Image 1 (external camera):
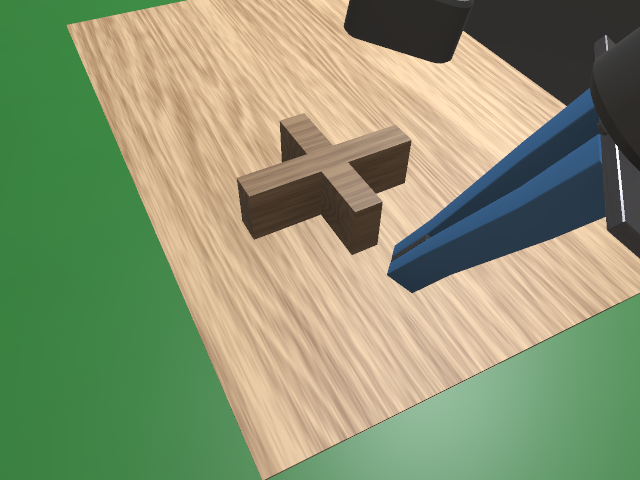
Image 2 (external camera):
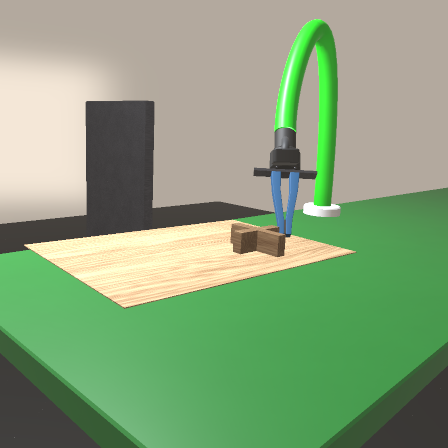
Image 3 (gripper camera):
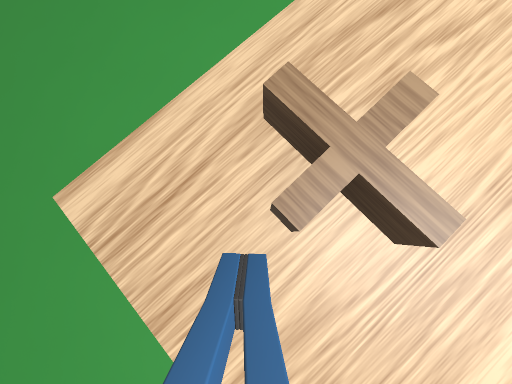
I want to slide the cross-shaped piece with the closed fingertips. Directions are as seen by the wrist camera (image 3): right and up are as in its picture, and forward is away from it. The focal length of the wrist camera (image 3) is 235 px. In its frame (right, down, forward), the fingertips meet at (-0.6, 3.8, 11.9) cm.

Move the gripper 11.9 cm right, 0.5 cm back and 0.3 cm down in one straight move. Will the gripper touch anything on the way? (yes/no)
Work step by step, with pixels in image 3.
Path of the gripper's tip: (244, 267) to (489, 276)
Height above the table: 1.3 cm to 1.3 cm
Nothing is in the way.
Answer: no
